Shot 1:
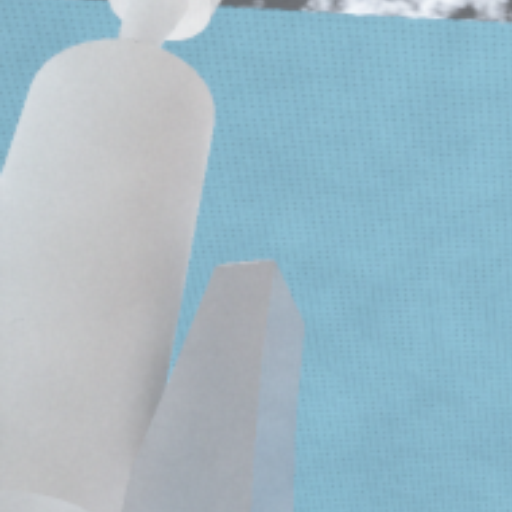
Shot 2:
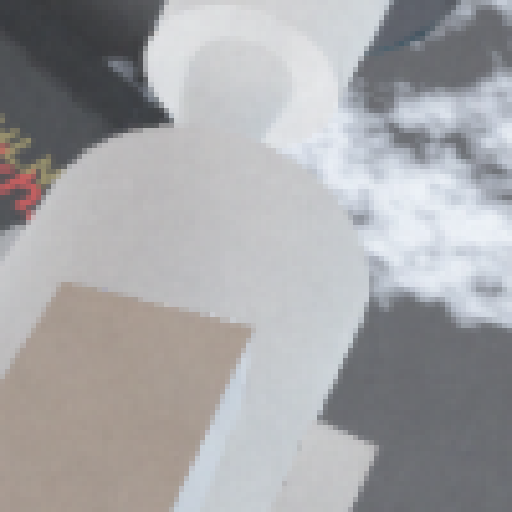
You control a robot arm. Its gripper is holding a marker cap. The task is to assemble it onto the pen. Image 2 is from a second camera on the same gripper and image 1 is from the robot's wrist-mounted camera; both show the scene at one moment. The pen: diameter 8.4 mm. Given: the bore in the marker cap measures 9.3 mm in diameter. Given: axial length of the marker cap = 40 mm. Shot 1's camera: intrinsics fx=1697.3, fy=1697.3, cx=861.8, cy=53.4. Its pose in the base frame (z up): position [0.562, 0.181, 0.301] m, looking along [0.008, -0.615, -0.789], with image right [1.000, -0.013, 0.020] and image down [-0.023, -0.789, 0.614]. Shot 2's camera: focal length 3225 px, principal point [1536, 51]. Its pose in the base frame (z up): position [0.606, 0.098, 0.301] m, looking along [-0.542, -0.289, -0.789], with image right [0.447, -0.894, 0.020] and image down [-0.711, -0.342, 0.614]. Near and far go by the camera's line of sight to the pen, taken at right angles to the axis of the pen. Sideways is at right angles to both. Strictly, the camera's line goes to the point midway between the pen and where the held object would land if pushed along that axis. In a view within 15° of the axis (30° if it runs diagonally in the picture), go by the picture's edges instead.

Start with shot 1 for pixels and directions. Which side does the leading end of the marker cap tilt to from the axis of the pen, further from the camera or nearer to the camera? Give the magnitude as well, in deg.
Further, 7°
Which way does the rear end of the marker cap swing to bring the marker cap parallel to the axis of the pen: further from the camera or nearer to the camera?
Further
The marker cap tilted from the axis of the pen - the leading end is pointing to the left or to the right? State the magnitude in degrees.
Left, 7°
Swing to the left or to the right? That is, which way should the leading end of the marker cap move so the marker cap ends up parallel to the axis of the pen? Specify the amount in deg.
Right, 7°
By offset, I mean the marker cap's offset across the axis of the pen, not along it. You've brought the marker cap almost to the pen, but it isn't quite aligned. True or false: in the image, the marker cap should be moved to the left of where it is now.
True
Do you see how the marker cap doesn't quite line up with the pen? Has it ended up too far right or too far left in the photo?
It's ended up too far right.
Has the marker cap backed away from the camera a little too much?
Yes
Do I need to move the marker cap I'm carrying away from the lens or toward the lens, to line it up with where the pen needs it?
I need to move it toward the lens.
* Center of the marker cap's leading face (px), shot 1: [123, 107]
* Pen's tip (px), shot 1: [132, 52]
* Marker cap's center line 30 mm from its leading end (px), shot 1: [42, 425]
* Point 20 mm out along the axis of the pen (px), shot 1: [31, 248]
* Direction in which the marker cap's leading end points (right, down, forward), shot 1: [-0.19, -0.58, 0.79]
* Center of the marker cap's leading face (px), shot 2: [206, 260]
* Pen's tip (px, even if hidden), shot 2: [193, 180]
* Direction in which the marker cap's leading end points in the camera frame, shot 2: [-0.07, -0.47, 0.88]
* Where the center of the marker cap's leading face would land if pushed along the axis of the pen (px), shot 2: [238, 190]
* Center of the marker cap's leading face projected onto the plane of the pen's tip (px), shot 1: [142, 71]
